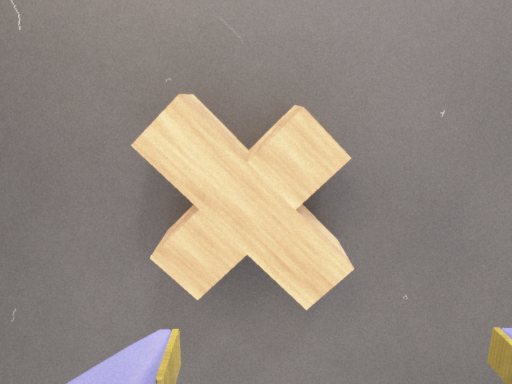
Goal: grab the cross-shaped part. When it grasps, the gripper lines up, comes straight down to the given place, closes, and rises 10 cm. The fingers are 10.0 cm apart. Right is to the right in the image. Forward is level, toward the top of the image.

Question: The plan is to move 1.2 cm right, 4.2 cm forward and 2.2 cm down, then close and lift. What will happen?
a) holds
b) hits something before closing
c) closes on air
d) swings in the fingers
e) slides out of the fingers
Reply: b
